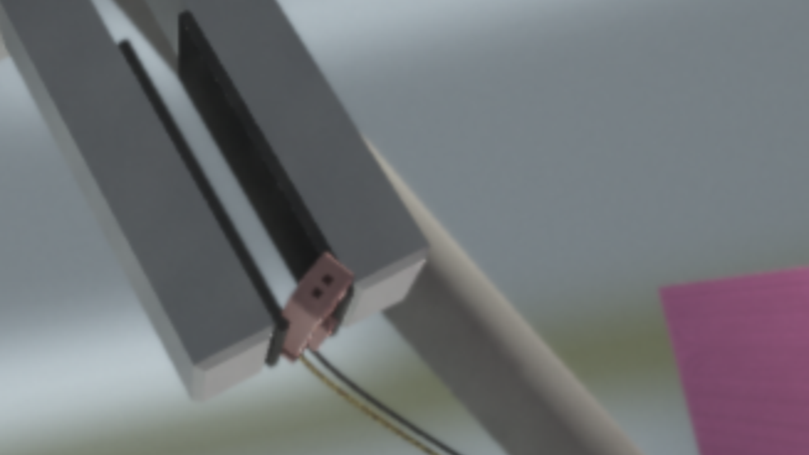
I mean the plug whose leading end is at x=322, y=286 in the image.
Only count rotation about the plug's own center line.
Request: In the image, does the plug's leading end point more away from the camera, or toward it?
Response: Toward
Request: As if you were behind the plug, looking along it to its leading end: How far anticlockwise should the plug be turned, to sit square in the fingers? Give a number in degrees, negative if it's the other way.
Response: 23
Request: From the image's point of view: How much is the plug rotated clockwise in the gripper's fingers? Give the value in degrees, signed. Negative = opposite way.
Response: -23
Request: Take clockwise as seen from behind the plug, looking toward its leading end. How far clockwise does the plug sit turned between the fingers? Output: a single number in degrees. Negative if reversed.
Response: 23
